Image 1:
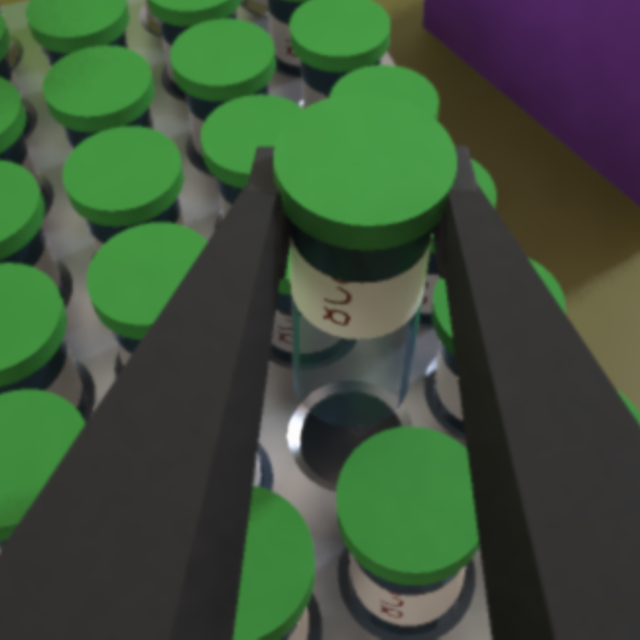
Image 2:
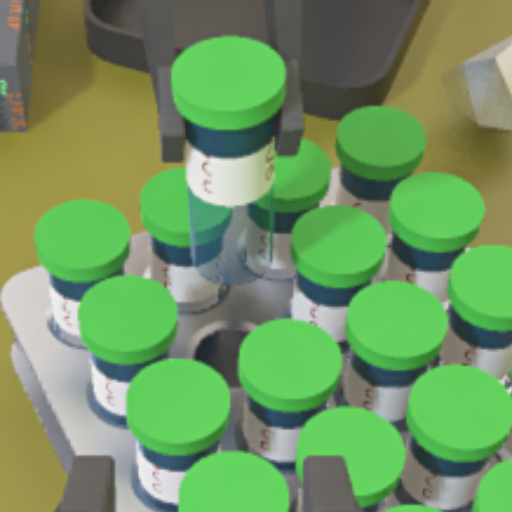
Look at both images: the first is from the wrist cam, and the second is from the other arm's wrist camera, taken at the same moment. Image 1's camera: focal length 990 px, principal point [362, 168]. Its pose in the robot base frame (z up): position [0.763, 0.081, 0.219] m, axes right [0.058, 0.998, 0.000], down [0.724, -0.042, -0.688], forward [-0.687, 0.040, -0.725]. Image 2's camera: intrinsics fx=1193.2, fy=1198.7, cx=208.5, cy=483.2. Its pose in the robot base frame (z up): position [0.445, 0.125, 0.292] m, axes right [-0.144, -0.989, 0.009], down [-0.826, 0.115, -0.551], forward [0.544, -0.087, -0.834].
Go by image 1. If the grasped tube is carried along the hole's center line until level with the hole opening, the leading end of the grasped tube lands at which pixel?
[352, 461]
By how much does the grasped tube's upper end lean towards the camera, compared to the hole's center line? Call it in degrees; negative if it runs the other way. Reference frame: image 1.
0
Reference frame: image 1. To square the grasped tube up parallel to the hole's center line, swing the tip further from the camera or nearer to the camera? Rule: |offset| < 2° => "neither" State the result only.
neither
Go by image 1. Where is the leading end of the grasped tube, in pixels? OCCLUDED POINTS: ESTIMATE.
[351, 377]
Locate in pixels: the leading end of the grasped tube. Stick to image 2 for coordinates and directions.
[232, 258]
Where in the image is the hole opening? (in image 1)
[351, 434]
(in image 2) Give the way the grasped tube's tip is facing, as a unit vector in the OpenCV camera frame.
[0.03, 0.55, 0.83]
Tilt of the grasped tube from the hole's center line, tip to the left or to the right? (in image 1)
left
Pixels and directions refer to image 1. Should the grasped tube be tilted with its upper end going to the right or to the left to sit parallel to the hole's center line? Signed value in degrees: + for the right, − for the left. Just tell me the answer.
-2
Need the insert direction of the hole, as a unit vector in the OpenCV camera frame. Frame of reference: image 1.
[0.00, 0.69, 0.73]
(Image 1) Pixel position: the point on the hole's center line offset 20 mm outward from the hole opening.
[350, 384]
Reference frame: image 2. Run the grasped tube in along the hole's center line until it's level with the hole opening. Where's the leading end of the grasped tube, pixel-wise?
[229, 338]
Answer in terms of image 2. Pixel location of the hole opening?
[232, 355]
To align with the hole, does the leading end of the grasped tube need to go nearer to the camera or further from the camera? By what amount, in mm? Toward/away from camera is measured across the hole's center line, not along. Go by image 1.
further, 6.2 mm
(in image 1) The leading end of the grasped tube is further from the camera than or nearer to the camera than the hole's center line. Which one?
nearer
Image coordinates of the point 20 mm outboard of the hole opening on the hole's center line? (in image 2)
[234, 307]
